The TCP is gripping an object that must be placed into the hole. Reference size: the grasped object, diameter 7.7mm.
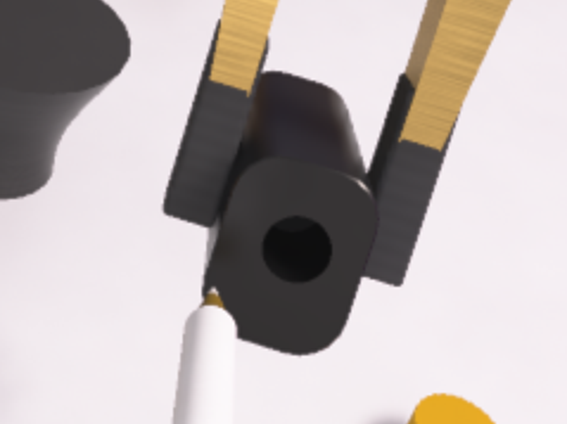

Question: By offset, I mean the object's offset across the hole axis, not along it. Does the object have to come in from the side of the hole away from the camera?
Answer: Yes

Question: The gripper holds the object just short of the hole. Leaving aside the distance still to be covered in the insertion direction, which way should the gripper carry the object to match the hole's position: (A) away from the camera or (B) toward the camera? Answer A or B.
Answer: B

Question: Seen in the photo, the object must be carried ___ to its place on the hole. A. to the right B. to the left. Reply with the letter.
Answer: A

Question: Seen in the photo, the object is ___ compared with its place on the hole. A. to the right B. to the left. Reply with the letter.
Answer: B
